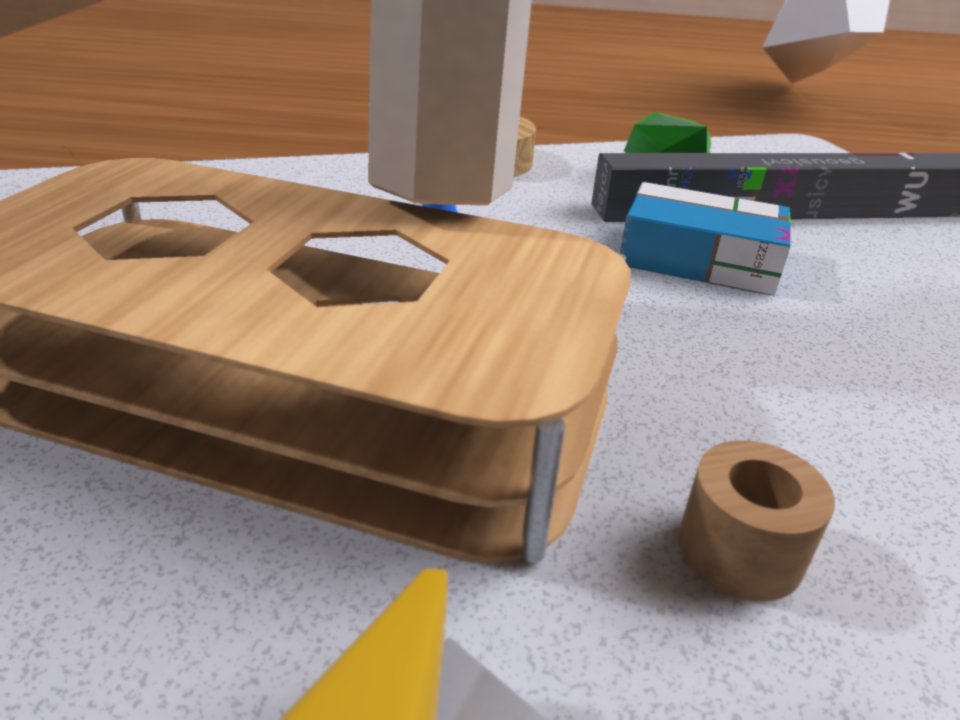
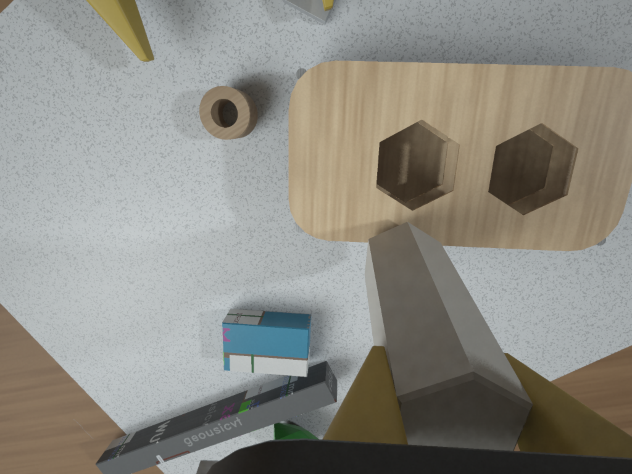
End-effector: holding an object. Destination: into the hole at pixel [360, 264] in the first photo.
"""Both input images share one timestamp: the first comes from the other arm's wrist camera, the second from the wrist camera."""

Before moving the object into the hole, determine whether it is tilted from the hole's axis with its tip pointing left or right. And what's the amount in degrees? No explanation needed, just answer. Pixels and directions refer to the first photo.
left, 2 degrees
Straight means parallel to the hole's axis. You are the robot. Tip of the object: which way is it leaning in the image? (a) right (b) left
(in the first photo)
b
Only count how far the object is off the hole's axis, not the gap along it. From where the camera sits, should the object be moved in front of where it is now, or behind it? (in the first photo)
in front
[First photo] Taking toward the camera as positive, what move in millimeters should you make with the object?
38.5 mm
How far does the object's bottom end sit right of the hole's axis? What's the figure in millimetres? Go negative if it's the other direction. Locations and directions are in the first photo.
+19.7
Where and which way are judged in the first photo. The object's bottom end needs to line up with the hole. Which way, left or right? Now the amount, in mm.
left, 19.7 mm
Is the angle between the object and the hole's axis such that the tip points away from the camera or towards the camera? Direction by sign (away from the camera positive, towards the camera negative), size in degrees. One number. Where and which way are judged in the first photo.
-8
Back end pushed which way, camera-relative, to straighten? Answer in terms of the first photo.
Toward the camera.
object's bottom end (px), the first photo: (441, 189)
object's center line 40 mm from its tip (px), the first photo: (451, 25)
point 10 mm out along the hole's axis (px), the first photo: (358, 223)
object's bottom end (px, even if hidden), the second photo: (401, 257)
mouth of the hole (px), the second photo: (417, 166)
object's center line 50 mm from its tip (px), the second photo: (423, 324)
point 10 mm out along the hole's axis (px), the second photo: (421, 169)
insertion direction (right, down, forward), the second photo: [0.05, -0.30, 0.95]
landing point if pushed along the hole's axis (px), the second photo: (400, 255)
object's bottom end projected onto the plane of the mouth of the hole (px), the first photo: (441, 199)
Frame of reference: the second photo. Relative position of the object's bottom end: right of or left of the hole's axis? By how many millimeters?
left, 4.7 mm
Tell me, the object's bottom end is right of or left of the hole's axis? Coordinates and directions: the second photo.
left
